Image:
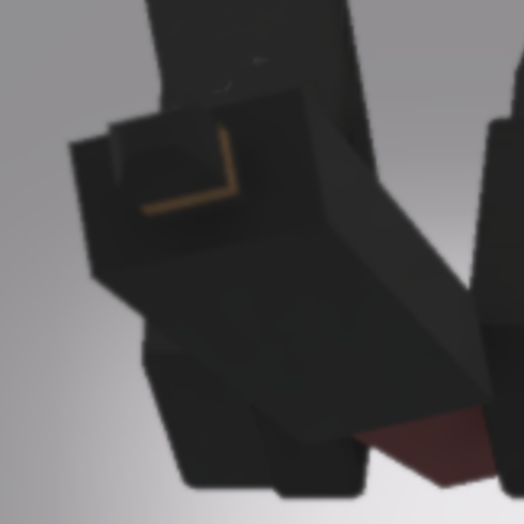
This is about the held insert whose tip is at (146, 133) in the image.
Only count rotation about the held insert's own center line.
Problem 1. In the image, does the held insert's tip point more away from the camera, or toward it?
toward
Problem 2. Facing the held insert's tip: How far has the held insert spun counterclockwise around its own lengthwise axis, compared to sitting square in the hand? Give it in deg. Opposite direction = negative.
12
